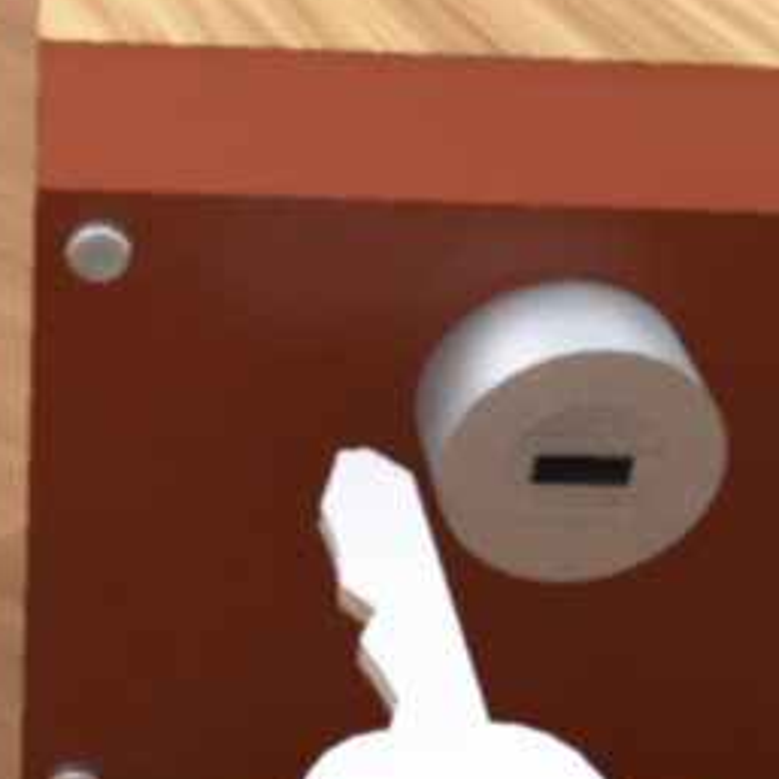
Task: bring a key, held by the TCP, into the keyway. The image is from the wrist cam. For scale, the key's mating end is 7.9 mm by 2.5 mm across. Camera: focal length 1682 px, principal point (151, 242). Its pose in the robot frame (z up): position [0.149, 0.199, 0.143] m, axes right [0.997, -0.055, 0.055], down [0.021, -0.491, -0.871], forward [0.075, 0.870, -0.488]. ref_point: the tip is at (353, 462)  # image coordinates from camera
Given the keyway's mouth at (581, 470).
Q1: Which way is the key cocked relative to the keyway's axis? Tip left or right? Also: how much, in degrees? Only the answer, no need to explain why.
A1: left, 1 degree
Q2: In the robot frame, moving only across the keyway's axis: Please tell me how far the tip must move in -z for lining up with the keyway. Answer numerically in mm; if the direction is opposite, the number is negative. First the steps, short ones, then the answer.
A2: Move right ≈ 17.6 mm, along [0.92, -0.02, 0.39]
Move away from the camera ≈ 9.4 mm, along [0.39, -0.01, -0.92]
z: 17.6 × 0.39 + 9.4 × -0.92 = -1.8 mm
Answer: 1.8
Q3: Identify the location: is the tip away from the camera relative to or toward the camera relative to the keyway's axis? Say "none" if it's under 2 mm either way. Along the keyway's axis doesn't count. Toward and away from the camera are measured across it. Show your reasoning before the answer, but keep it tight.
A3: Tip at (353, 462), keyway at (581, 470)
Gap along the axis ≈ 2.1 mm
Pushed straight in, it lands at (349, 446)
Its miss has a component of 89.8 px toward the camera
Scale that way ≈ 9.55 px/mm
Offset = 89.8 / 9.55 = 9.4 mm
Answer: toward
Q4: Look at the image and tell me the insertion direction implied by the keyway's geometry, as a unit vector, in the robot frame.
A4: [0.02, 1.00, 0.00]
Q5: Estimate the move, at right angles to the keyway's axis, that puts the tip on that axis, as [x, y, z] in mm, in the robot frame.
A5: [19.8, -0.4, -1.8]
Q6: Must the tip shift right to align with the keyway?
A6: yes
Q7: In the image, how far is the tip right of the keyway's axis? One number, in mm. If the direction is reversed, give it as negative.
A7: -17.6
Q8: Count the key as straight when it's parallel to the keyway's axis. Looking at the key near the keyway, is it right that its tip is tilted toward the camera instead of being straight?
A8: Yes
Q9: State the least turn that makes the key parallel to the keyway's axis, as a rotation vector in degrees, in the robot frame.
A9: [-8, 0, -4]
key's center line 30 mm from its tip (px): (440, 777)
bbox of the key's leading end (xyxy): [337, 450, 368, 474]
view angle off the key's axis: 47 degrees
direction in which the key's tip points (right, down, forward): [-0.10, -0.61, 0.79]
